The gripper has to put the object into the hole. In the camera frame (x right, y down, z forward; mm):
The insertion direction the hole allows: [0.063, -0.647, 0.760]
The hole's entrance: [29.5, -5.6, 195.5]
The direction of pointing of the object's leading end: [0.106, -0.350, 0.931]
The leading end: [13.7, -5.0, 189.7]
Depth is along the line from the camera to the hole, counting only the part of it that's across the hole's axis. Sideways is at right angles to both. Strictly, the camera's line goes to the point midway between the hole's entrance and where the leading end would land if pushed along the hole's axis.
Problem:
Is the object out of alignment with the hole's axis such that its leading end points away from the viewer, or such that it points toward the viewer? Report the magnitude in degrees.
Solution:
20 degrees away

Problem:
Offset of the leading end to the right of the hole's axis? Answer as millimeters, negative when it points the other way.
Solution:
-15.0

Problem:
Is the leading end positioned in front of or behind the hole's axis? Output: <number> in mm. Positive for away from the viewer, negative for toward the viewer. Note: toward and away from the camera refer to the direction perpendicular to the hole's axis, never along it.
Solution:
-4.9

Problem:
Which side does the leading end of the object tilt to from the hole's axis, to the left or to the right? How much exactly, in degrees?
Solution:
1 degree right
